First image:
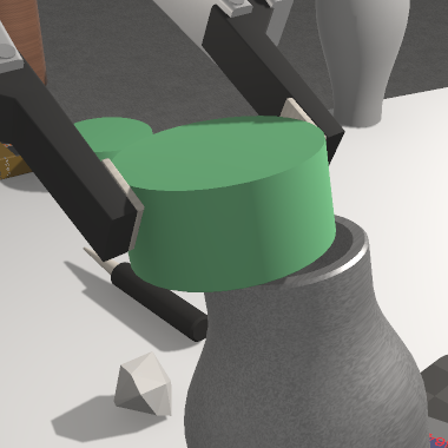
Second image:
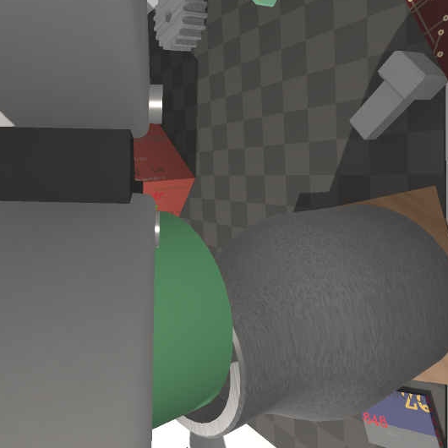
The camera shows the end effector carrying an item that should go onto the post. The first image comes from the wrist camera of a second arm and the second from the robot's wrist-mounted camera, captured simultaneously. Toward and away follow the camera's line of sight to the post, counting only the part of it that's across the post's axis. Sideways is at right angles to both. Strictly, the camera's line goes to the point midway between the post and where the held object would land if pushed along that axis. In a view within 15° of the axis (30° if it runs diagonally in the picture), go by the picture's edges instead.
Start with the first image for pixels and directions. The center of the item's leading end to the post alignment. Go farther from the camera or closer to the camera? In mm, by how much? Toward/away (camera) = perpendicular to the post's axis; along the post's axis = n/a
farther, 8.4 mm
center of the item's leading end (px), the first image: (234, 242)
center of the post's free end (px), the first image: (283, 245)
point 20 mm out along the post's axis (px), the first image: (273, 174)
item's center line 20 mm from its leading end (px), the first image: (221, 166)
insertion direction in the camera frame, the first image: [0.09, 0.92, 0.39]
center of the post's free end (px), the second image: (182, 352)
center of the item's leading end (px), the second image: (163, 306)
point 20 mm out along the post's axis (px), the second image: (120, 374)
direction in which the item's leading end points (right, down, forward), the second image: [0.81, -0.06, 0.58]
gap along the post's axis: 6.9 mm
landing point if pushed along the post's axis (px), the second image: (183, 300)
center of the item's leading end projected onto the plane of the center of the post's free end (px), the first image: (238, 266)
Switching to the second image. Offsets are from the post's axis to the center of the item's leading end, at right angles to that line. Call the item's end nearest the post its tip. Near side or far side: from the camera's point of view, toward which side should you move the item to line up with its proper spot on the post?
Far side
